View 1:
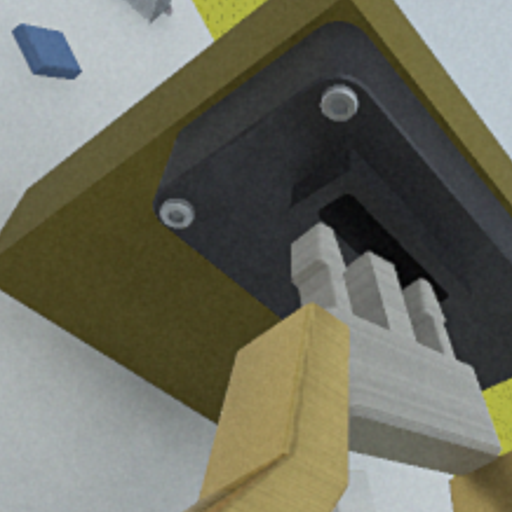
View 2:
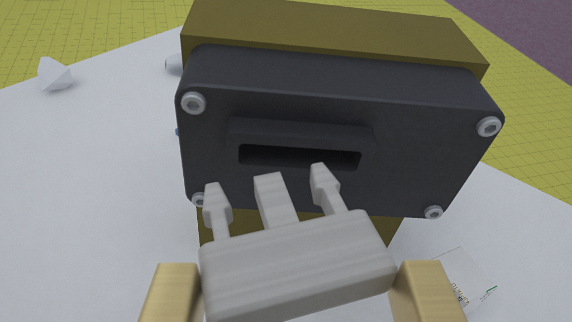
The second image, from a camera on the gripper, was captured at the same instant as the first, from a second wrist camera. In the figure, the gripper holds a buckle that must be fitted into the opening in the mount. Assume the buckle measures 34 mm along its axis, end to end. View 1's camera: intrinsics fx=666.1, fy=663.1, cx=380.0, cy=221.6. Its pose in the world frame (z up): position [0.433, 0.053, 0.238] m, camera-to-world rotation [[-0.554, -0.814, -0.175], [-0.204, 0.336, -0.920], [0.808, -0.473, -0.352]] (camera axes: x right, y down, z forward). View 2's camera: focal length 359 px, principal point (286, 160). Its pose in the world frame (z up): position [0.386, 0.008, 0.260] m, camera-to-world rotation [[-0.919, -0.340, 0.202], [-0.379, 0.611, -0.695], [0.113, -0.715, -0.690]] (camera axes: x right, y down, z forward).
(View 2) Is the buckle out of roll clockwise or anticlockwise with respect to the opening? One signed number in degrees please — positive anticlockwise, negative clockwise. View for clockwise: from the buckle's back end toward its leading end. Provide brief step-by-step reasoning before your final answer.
Across its leading end, its midline runs from (206, 194) to (322, 171)
Matched to the opening, that would run from (206, 190) to (321, 175)
So it's rolled about 6° anticlockwise
Answer: 6
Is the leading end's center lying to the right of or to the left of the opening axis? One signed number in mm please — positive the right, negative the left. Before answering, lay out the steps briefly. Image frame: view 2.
Leading end at (266, 182), opening at (299, 158)
Gap along the axis ≈ 11.6 mm
Pushed straight in, it lands at (267, 151)
Its miss has a component of 32.5 px to the left
Scale that way ≈ 3.54 px/mm
Offset = 32.5 / 3.54 = 9.2 mm
Answer: -9.2
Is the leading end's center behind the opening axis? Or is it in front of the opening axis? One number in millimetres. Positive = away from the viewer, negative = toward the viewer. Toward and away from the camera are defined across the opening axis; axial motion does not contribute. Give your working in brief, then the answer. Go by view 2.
View 2: leading end at (266, 182), opening at (299, 158)
View 1: leading end at (365, 266), opening at (387, 257)
Let g be the gap along the axis, d the offset away from view 2's camera, and s the offset to the right in view 2
s ≈ -9.2 mm
In view 2 it looks 5.6 mm out along the axis: 0.69 g + 0.72 d + 0.05 s = 5.6
In view 1 it looks -3.8 mm across the axis (right is positive): -0.76 d + 0.65 s = -3.8
Solving: g = 11.8 mm, d = -2.9 mm
Answer: -2.9
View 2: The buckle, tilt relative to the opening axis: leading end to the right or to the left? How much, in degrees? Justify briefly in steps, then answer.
Leading end at (266, 182)
30 mm back along its center line: (302, 287)
If it were straight, that would be at (264, 295)
The difference has a component of 38.6 px to the right
At about 5.07 px/mm, that's 38.6 / 5.07 = 7.6 mm
Its back end leans asin(7.6 / 30) = 15° that way, so its leading end points to the left
Answer: 15° left
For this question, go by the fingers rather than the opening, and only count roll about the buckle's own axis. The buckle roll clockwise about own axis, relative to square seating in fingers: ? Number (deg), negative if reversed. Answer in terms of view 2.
0
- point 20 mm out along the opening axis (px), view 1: (392, 334)
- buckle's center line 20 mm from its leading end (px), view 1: (392, 366)
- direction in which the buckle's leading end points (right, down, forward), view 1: [-0.22, -0.74, 0.63]
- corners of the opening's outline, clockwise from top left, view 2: (238, 143), (363, 151), (356, 171), (237, 164)
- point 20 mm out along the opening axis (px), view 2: (304, 214)
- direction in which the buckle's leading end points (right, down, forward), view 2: [-0.28, -0.65, 0.71]
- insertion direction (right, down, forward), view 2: [-0.02, -0.70, 0.72]
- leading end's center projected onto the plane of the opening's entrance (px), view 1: (364, 224)
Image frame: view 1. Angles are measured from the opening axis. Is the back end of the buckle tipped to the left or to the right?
right
